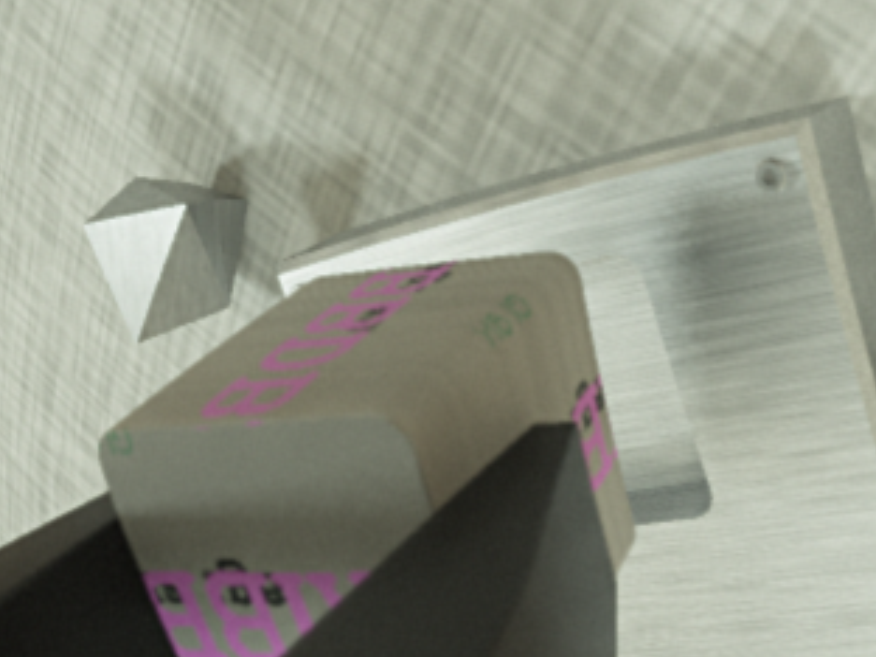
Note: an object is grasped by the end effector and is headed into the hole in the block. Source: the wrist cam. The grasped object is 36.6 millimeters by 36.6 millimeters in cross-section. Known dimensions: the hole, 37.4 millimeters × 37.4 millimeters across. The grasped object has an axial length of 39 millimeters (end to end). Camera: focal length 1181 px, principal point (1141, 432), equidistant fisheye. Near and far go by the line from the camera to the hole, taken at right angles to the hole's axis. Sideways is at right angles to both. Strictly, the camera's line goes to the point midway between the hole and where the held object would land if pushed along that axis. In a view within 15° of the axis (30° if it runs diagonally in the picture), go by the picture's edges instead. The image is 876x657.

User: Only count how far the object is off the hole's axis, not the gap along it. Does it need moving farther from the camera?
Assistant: Yes.

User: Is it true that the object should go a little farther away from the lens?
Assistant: Yes

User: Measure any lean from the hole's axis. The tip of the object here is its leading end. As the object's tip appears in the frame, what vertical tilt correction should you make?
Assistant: Tip tilted down

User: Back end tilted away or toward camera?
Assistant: toward

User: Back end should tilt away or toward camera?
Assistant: away

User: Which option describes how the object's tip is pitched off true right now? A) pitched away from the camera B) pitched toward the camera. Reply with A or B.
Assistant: A

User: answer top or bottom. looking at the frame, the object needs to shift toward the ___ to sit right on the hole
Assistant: bottom

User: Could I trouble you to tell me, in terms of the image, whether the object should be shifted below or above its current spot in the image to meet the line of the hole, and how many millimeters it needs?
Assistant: Below, 6.8 mm

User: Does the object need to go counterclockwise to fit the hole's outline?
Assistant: Yes

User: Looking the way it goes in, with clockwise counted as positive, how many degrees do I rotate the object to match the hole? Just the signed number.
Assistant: -9
